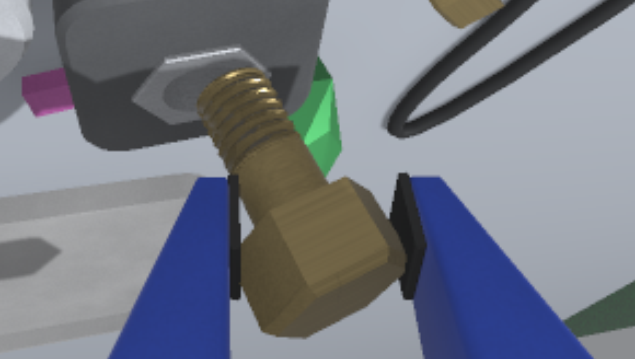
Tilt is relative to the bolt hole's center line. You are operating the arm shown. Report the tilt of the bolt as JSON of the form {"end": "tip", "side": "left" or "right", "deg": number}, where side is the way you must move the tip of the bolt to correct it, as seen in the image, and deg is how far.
{"end": "tip", "side": "right", "deg": 12.4}
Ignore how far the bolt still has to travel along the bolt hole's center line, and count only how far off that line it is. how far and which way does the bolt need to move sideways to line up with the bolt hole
5.3 mm left
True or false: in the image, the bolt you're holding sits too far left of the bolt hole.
False
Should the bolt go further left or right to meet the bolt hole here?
left
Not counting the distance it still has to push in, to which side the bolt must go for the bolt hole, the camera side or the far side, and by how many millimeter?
To the far side, 3.6 mm.
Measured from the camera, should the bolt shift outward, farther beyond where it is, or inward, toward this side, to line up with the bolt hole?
Outward
